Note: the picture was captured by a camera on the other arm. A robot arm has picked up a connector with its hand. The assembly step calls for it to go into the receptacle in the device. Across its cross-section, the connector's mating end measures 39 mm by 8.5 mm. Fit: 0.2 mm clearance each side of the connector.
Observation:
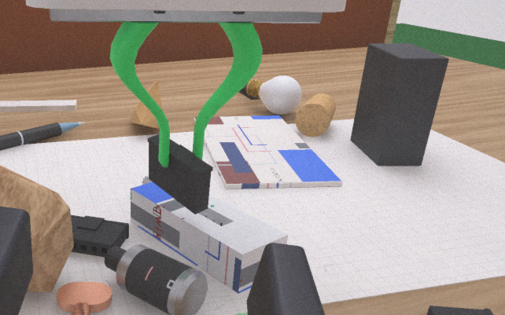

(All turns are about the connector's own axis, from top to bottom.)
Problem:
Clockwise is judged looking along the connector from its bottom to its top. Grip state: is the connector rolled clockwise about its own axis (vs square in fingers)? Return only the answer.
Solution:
yes
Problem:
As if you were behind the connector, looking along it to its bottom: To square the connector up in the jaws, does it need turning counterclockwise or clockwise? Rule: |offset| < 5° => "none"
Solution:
clockwise
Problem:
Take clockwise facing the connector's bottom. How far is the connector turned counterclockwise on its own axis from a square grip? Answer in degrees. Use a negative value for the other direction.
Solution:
-24.5
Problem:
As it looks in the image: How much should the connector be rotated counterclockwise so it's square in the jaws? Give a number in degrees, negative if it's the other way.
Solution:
-24.5
